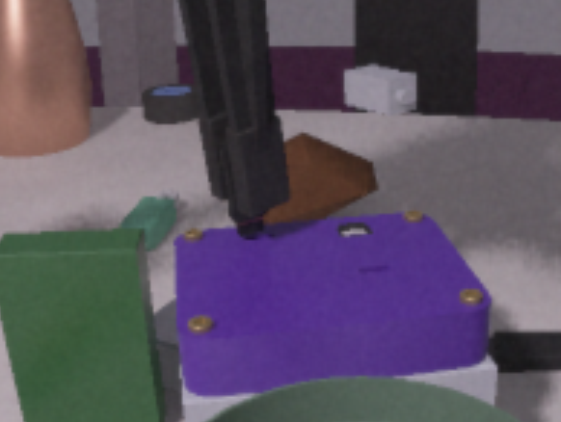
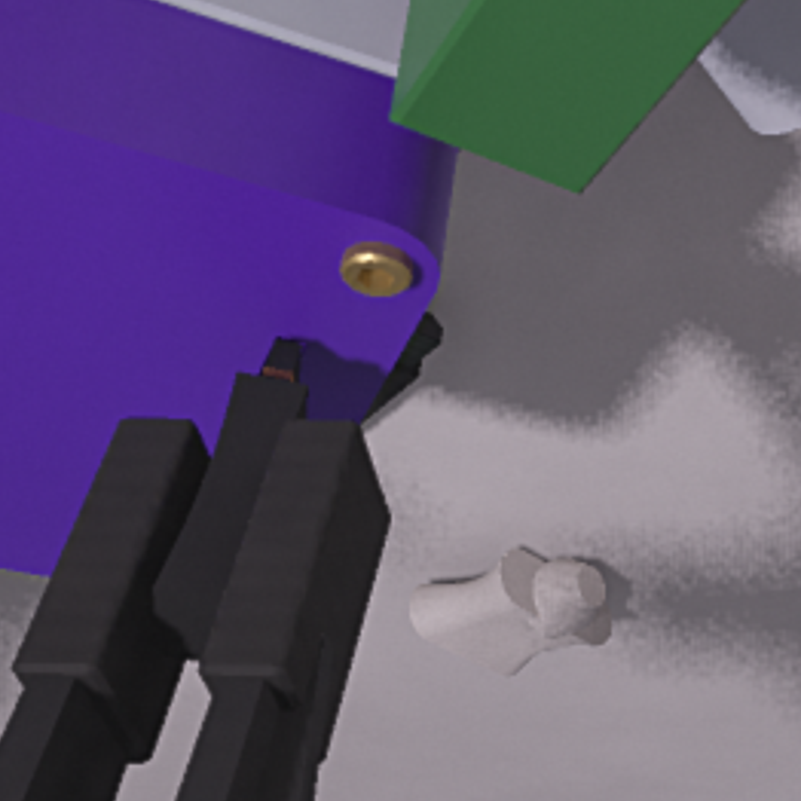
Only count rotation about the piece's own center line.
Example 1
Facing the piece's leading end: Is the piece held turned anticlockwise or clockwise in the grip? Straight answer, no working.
anticlockwise
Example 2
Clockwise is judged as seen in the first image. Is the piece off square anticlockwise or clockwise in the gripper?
clockwise
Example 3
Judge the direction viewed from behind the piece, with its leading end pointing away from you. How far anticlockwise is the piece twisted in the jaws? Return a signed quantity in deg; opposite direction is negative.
-16
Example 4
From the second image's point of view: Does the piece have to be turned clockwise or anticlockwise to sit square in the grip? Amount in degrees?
16 deg anticlockwise
